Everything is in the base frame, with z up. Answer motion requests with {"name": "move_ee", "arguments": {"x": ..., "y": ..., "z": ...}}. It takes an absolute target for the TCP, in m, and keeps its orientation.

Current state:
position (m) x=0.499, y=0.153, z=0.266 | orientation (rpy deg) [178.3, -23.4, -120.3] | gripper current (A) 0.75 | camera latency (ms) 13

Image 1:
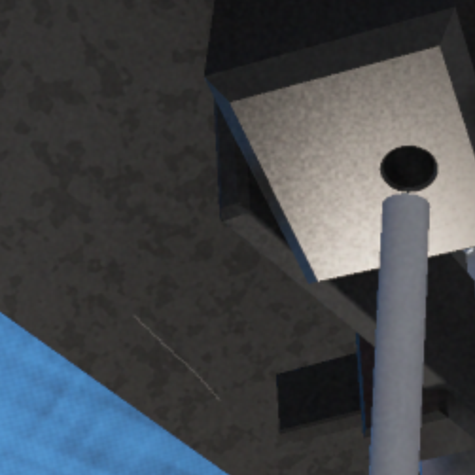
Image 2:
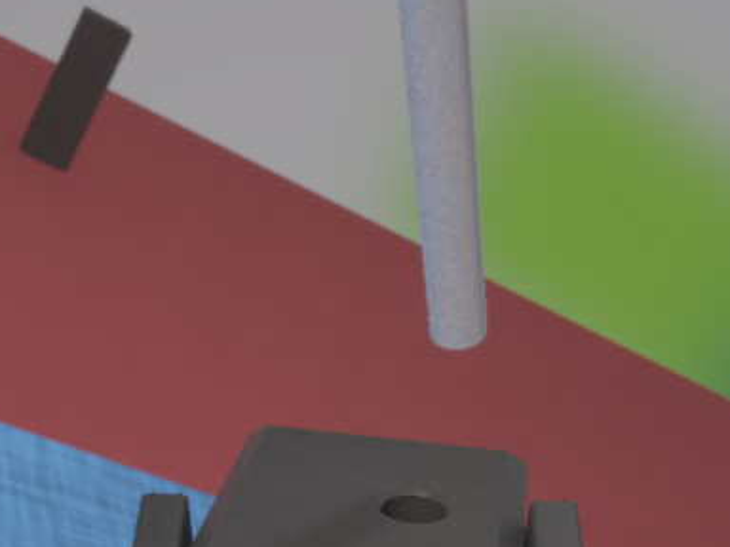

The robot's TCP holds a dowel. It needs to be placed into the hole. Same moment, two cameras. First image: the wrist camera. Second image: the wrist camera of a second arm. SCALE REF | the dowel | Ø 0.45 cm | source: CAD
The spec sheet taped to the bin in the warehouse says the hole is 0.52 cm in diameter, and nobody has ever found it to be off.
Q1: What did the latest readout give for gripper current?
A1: 0.75 A
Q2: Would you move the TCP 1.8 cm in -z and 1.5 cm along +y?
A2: {"name": "move_ee", "arguments": {"x": 0.499, "y": 0.168, "z": 0.248}}
